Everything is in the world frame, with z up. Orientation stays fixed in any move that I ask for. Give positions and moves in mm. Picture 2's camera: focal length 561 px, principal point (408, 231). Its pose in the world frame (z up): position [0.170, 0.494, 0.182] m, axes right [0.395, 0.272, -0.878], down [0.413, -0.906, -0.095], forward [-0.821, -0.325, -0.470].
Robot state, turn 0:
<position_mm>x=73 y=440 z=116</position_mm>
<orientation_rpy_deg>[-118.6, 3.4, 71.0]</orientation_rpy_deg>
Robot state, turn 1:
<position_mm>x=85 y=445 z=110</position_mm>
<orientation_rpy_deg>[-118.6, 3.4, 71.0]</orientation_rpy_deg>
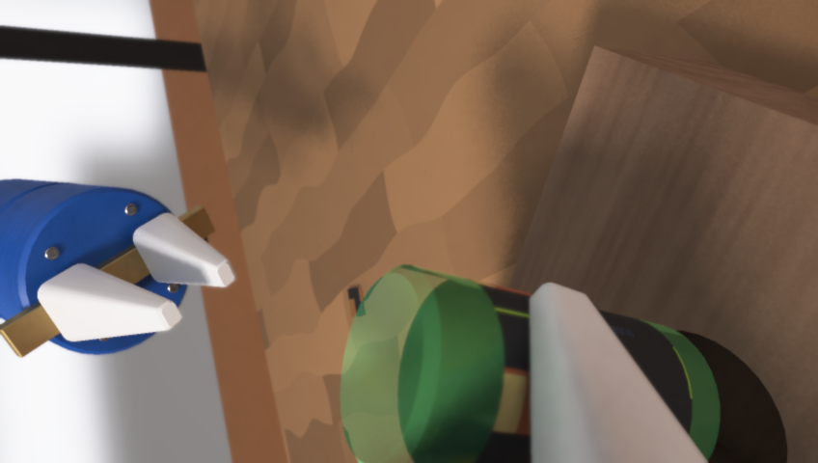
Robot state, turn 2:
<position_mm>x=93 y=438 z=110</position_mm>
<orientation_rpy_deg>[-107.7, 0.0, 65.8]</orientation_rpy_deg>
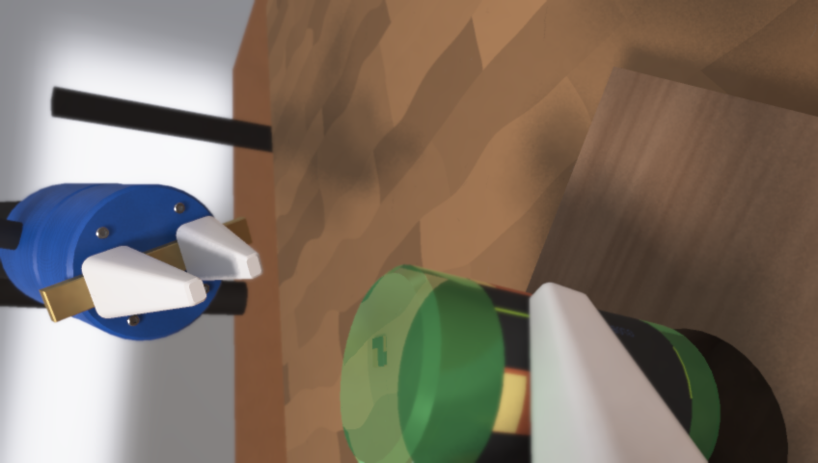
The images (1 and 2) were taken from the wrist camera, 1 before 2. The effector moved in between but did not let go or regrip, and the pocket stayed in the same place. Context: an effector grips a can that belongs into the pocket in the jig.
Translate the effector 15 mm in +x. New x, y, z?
x=108 y=438 z=110
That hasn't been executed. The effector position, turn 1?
x=85 y=445 z=110
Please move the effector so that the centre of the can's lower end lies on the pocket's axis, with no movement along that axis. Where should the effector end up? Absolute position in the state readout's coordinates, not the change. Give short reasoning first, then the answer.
Now at x=93 y=438 z=110
Move by x=3 y=-4 z=0
x: 93 + 3 = 96
y: 438 - 4 = 434
z: 110 + 0 = 110
So: x=96 y=434 z=110
